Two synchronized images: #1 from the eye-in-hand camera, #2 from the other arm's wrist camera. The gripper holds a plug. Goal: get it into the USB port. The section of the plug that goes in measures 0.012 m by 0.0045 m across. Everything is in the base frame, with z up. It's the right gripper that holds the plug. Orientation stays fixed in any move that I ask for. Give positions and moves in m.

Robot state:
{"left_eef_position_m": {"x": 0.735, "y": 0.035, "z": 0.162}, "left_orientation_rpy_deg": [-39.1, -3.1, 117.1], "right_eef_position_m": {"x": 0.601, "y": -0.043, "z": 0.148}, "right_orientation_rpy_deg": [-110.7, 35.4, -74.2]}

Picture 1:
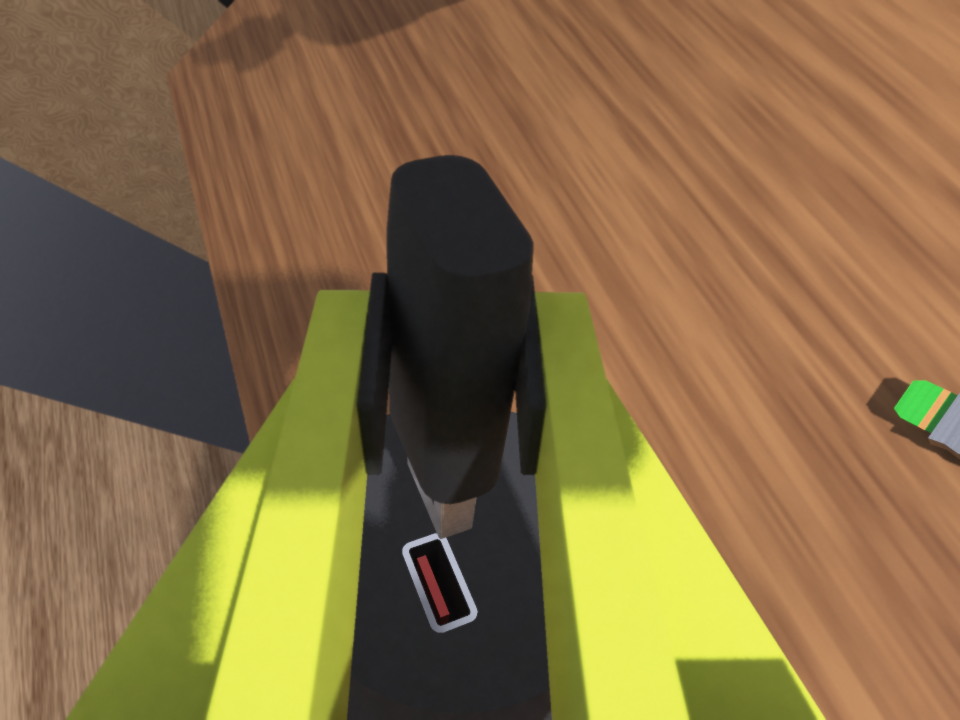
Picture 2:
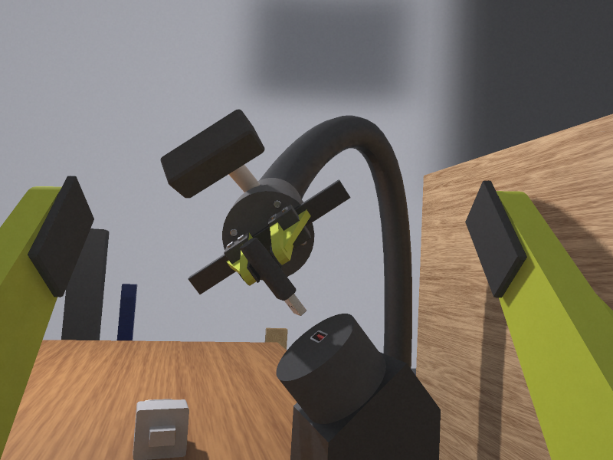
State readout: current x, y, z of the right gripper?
{"x": 0.601, "y": -0.043, "z": 0.148}

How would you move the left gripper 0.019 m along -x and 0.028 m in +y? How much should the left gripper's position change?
{"x": -0.019, "y": 0.028, "z": 0.000}
